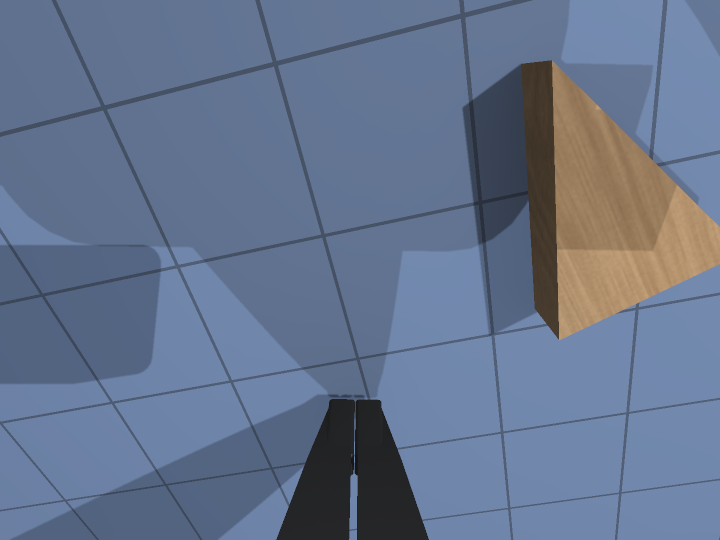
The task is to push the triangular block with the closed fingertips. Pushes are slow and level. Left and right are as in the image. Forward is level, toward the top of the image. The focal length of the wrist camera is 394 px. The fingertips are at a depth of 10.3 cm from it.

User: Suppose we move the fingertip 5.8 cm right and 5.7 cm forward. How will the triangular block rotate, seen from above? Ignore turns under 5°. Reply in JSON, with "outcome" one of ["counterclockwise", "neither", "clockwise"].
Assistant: {"outcome": "counterclockwise"}
